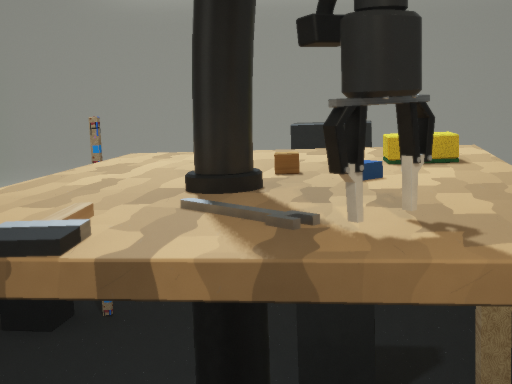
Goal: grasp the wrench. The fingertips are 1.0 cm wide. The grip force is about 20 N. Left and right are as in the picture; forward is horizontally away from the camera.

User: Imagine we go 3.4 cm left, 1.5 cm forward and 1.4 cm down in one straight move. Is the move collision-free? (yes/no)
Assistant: no
